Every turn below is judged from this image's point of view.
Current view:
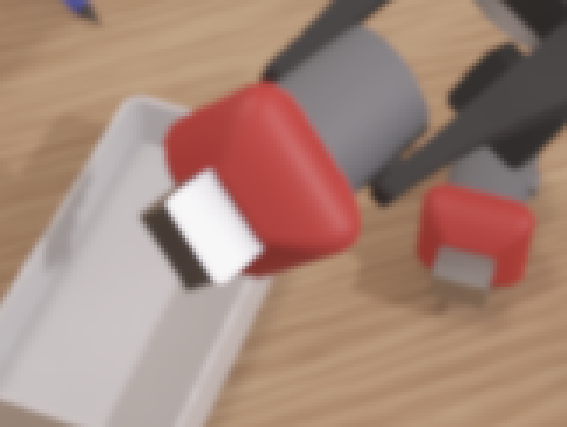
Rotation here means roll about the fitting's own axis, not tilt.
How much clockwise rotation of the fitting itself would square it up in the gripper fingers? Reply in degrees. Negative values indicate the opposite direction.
-19.1

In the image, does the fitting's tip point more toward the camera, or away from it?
toward

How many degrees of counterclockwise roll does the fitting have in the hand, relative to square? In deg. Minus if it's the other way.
-19.1
